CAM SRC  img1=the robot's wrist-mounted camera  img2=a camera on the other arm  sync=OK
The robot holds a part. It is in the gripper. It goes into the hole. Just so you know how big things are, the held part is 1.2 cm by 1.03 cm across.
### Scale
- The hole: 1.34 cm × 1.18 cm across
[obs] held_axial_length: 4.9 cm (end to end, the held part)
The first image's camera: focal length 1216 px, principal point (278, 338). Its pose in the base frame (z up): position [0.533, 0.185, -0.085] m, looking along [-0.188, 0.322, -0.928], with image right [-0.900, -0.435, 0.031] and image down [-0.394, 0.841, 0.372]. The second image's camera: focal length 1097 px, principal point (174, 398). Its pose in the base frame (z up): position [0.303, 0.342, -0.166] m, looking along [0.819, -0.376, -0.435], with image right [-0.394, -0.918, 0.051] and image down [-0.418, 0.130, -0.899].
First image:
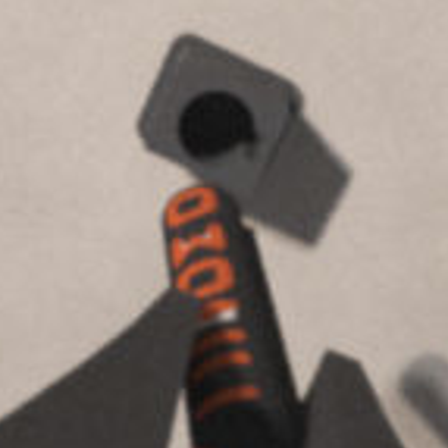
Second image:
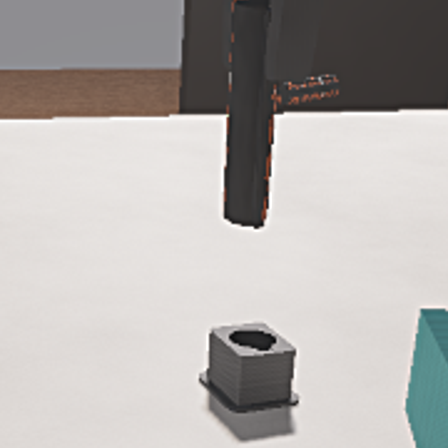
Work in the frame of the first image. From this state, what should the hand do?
Tilt the part's back end 6 degrees to the left and 10 degrees toward the top of the picture, pivoting on its leading end. Twist it 3 degrees clockwise, as seen from its back end. Move the part 2 mm to the right and 5 mm toward the top of the picture. Then slide it straight in.
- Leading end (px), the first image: (201, 219)
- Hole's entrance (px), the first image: (216, 129)
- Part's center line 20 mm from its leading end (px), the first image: (216, 296)
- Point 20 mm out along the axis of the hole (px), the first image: (214, 160)
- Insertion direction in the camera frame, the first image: [-0.03, -0.37, 0.93]
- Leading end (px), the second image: (244, 216)
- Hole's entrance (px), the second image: (252, 338)
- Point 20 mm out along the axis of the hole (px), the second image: (259, 260)
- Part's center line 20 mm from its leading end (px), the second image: (250, 133)
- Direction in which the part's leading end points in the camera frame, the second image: [-0.02, 0.79, 0.61]
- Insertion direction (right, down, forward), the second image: [-0.05, 0.90, 0.43]
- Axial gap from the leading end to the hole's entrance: 31 mm
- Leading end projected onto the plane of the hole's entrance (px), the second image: (234, 342)
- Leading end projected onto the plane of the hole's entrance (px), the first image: (206, 162)
